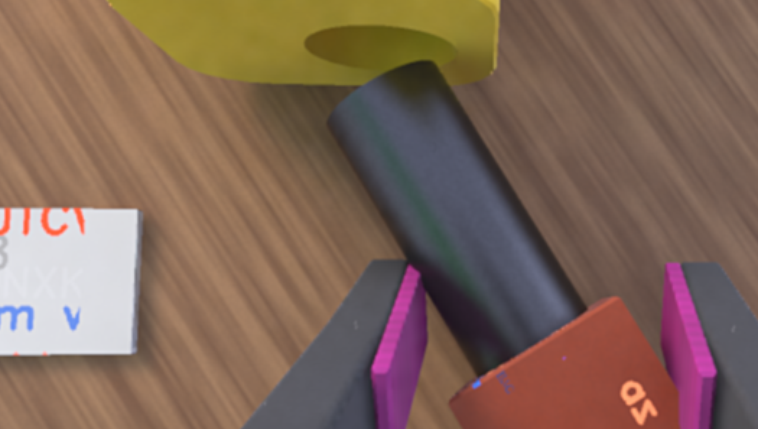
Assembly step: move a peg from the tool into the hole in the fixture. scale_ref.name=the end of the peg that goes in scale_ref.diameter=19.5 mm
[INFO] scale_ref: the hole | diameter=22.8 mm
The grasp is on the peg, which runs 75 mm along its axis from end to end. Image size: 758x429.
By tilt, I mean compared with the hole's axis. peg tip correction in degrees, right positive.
32
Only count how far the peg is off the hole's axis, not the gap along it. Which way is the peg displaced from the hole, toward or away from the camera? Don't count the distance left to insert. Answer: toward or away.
away
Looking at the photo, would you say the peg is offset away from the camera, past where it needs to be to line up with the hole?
Yes
